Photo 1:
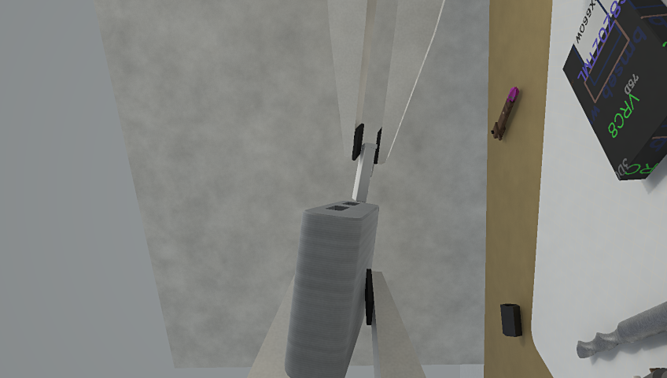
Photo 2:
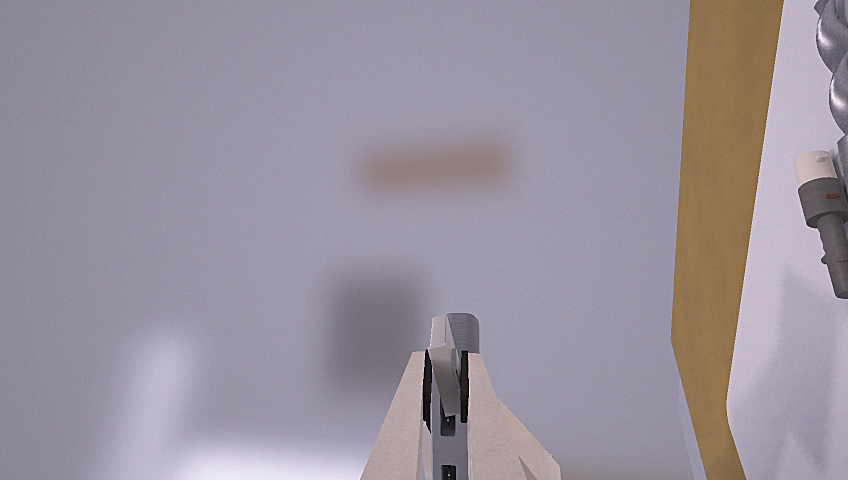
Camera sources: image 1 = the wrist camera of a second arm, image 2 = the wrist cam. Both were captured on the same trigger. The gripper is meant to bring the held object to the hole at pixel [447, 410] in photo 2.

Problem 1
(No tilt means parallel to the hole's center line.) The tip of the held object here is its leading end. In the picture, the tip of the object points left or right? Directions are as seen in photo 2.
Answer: left

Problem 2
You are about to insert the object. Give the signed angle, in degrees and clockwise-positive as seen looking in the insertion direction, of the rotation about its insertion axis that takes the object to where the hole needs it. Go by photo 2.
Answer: +13°

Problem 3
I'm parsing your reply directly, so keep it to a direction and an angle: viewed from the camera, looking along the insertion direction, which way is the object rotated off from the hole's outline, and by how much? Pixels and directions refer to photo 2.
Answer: counterclockwise 13°

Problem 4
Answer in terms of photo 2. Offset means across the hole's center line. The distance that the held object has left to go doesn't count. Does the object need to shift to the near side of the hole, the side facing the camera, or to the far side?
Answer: far

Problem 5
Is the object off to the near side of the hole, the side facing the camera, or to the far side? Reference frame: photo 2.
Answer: near

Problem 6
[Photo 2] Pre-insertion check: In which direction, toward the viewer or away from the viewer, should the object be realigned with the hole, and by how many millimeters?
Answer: Away from the viewer, 25.9 mm

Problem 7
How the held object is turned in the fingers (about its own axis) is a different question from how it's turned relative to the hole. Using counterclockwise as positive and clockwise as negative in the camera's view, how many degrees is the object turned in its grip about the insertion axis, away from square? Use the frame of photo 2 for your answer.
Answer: +15°

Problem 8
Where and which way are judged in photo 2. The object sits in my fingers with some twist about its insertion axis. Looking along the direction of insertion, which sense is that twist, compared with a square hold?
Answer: Counterclockwise

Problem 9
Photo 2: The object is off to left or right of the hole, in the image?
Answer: Left
